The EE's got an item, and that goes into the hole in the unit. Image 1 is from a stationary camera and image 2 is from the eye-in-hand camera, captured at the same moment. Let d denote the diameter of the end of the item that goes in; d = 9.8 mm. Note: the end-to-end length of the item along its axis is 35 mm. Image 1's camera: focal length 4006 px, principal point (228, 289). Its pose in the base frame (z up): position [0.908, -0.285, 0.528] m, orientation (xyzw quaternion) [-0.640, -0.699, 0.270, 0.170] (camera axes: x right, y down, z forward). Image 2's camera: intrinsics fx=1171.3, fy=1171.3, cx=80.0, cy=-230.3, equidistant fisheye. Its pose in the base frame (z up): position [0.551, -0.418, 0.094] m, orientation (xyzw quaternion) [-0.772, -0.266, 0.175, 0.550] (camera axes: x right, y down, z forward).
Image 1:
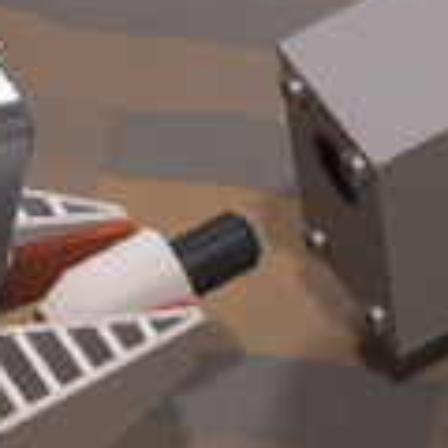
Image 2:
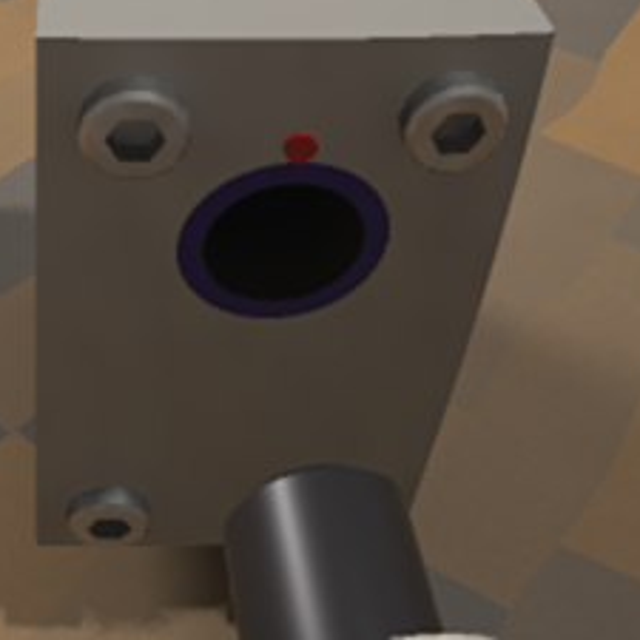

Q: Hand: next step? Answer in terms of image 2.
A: Move the item 1 mm right and 5 mm toward the camera. Then guide it straight in.
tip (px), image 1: (248, 234)
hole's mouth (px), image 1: (335, 168)
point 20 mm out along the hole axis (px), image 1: (223, 227)
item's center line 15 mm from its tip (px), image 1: (166, 279)
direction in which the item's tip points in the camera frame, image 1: [0.85, -0.46, 0.26]
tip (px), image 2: (310, 501)
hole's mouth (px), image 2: (284, 244)
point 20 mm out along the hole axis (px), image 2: (337, 508)
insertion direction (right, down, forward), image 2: [0.00, -0.33, 0.94]
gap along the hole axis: 16 mm
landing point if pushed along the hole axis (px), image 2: (273, 300)
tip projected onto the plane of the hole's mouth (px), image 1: (337, 188)
